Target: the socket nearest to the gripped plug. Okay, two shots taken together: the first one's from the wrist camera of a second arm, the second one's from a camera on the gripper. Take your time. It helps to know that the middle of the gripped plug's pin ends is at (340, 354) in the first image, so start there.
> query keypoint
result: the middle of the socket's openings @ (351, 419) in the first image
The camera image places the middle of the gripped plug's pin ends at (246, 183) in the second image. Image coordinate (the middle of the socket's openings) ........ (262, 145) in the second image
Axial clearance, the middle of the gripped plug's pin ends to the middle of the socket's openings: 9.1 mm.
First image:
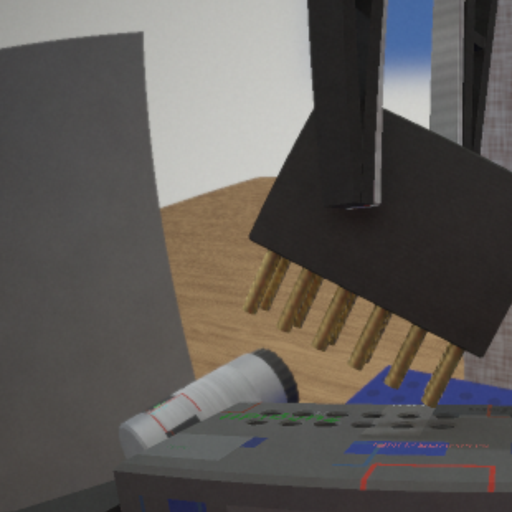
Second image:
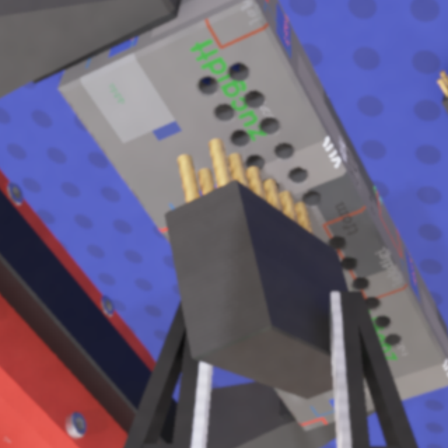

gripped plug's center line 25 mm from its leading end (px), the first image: (431, 175)
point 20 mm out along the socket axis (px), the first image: (345, 267)
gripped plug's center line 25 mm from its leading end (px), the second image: (284, 340)
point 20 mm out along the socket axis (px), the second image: (259, 224)
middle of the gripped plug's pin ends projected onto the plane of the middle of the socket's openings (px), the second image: (247, 150)
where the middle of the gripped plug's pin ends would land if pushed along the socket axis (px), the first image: (344, 423)
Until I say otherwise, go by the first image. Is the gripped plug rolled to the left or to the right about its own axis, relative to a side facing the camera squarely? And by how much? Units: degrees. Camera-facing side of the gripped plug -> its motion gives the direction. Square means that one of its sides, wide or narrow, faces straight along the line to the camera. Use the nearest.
left, 7°
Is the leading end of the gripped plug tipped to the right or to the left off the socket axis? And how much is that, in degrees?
left, 27°
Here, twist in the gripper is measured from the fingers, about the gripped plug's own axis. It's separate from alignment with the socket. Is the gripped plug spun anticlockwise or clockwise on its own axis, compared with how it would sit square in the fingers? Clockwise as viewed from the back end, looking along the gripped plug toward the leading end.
anticlockwise
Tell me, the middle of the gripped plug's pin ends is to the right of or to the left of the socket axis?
left
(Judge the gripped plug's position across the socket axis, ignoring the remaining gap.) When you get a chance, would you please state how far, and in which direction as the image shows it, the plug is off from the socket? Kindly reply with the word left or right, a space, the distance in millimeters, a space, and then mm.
left 0.9 mm
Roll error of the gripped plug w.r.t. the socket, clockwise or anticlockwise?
anticlockwise
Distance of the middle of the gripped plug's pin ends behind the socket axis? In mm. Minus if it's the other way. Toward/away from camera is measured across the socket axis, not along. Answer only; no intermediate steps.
-2.2
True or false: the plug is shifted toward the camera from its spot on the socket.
True
